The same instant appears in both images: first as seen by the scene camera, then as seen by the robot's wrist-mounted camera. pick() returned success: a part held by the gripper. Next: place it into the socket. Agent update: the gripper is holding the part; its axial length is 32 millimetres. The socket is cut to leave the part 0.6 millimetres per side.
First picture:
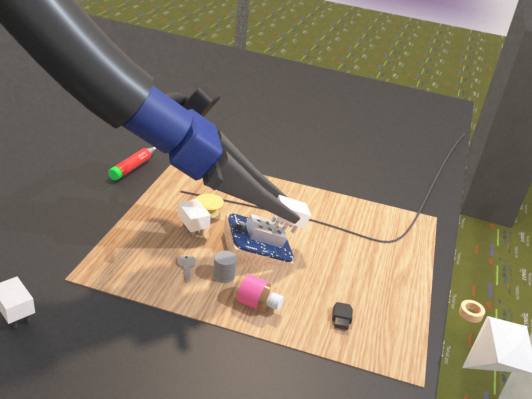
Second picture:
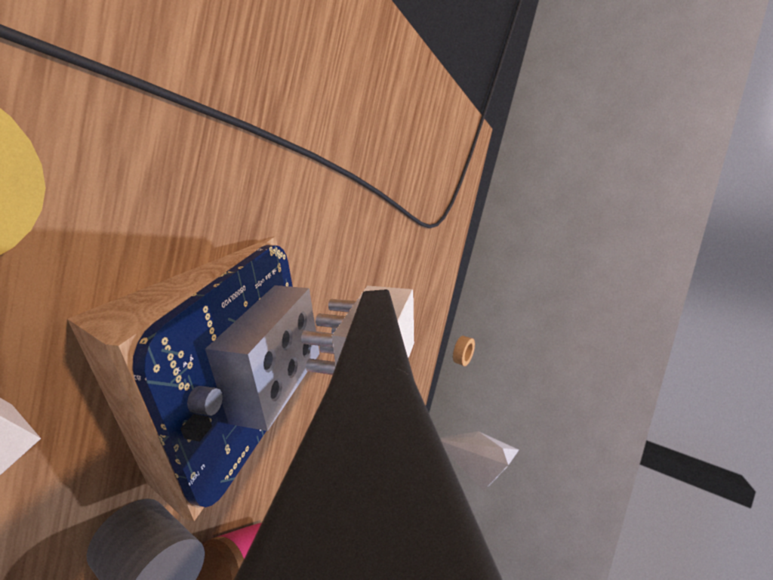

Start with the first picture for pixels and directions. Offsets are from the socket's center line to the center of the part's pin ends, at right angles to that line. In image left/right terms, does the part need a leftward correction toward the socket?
Yes
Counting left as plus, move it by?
14.0 mm
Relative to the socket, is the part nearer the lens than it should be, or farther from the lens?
Farther
